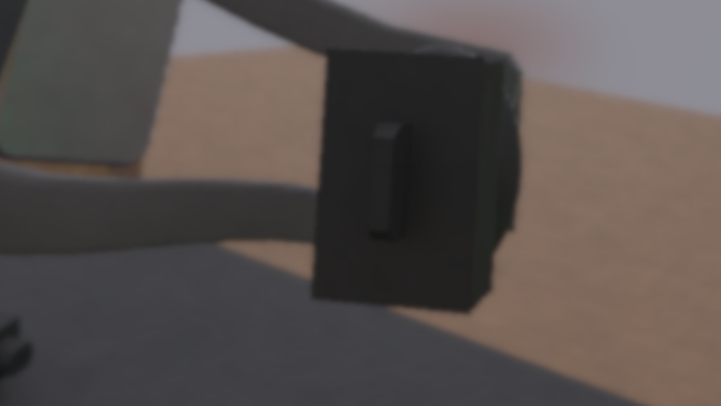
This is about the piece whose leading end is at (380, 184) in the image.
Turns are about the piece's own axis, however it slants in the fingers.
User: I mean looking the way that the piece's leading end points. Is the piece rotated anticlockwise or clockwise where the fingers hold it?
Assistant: clockwise
